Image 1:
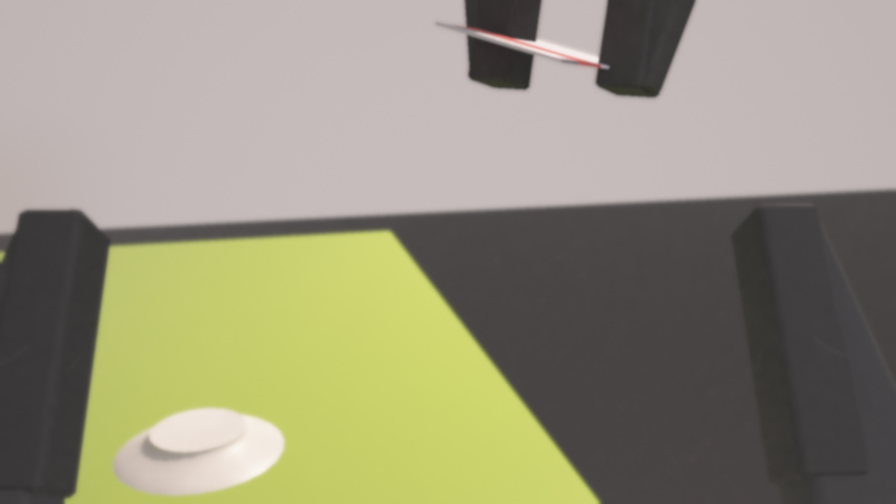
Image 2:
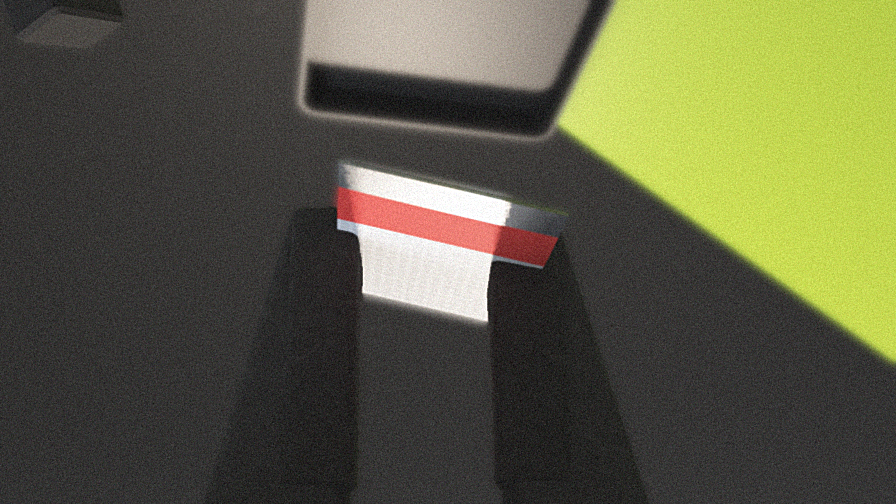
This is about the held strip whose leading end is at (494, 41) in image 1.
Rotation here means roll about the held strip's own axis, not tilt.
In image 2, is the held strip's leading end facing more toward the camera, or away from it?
toward
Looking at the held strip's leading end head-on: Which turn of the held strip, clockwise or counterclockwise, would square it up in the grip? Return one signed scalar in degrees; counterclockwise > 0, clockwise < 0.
12
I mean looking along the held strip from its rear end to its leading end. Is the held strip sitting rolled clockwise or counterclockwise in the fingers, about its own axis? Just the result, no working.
counterclockwise
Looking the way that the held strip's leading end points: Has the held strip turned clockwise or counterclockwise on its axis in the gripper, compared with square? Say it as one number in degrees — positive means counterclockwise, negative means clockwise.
12
